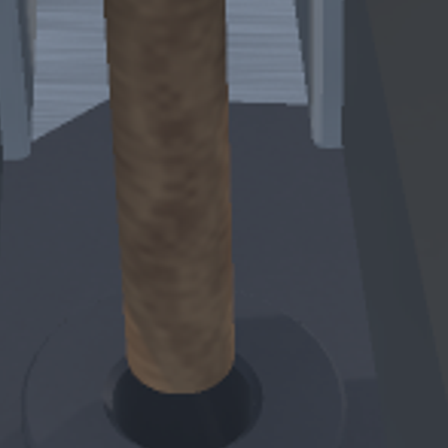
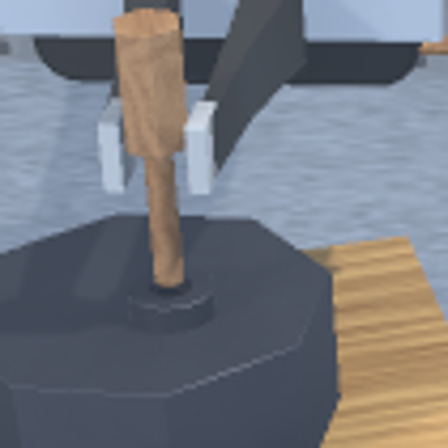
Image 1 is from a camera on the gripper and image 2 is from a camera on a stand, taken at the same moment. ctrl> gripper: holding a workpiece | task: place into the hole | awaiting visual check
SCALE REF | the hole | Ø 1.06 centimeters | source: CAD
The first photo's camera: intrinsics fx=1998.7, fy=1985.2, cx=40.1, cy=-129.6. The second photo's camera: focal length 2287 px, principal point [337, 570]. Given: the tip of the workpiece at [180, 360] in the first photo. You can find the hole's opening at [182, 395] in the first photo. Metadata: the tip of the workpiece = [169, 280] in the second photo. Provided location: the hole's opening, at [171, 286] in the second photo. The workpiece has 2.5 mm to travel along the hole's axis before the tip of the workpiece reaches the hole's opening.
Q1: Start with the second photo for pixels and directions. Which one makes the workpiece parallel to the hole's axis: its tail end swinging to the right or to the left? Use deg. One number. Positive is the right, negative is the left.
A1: -1

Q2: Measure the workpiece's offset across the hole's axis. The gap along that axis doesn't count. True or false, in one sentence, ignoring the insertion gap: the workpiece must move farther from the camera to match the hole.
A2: True, it must move farther from the camera.

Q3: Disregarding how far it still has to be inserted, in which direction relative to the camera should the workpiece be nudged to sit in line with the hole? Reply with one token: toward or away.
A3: away
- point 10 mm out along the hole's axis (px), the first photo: [181, 299]
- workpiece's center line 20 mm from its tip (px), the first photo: [171, 157]
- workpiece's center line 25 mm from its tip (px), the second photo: [162, 199]
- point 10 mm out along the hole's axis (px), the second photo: [167, 255]
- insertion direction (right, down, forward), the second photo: [0.06, 0.81, 0.59]
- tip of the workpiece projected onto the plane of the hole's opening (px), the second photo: [170, 288]
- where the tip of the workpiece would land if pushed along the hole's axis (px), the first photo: [181, 384]
